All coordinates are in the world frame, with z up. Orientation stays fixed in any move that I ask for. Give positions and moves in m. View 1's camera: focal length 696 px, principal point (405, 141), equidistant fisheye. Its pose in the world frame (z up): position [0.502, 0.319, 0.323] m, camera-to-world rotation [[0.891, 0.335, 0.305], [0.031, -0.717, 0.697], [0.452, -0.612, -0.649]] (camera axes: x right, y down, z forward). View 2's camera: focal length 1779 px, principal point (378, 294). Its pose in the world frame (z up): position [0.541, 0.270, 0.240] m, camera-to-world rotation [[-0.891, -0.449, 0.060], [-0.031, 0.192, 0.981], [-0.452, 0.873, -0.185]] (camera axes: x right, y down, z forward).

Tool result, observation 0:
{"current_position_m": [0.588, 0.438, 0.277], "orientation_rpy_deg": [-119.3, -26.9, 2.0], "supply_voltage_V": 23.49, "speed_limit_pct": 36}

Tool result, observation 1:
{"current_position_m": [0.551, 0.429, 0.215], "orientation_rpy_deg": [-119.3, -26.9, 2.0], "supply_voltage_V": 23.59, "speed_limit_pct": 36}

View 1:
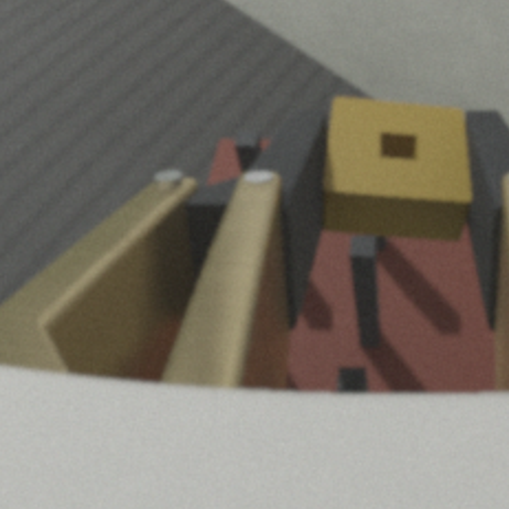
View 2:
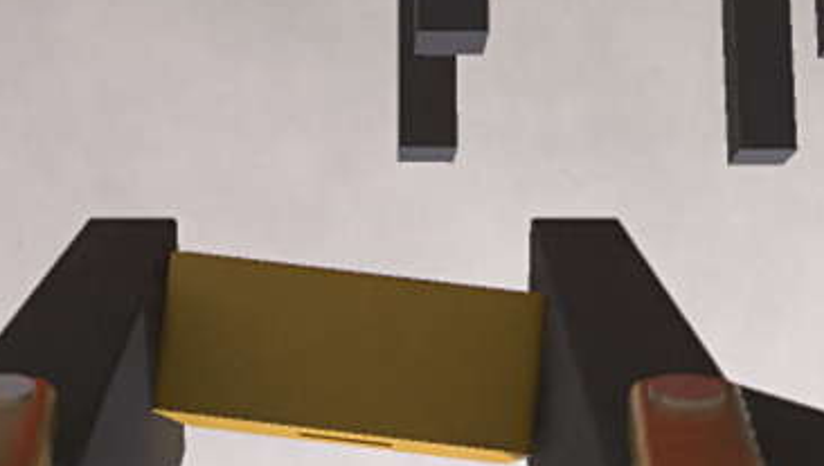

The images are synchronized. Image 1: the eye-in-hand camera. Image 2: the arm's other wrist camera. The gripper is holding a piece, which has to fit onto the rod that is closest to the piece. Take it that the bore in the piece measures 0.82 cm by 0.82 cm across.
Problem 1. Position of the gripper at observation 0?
[0.588, 0.438, 0.277]
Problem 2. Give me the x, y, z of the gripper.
[0.551, 0.429, 0.215]
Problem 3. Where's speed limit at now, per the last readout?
36%
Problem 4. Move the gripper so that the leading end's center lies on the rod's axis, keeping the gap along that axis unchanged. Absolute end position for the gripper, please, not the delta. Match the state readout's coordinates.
[0.544, 0.429, 0.211]
